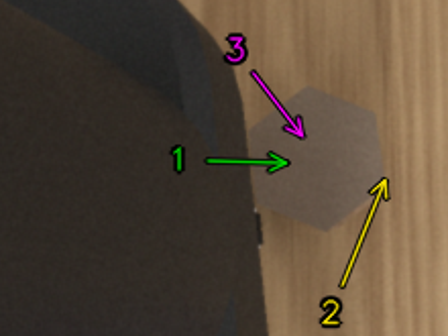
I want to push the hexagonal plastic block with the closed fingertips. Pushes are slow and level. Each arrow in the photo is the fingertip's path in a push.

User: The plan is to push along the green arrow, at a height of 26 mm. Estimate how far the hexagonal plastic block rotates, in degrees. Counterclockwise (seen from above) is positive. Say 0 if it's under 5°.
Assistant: 0
